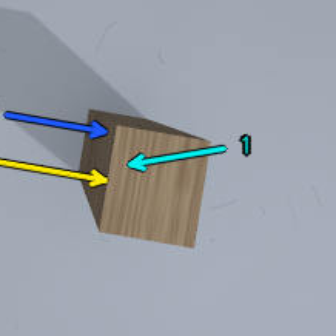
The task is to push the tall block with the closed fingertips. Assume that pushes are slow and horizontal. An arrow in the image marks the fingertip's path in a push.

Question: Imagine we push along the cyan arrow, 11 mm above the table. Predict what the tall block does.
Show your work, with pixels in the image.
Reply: The push goes from (223, 148) to (130, 164).
In the image, it goes mostly left.
The center of mass is at (128, 161). Projected to the push's height, it's at (115, 149).
The push's line passes below the center of mass.
Pushing left, below the center of mass, turns it clockwise.
Answer: It slides, and turns clockwise by about 15° (seen from above).
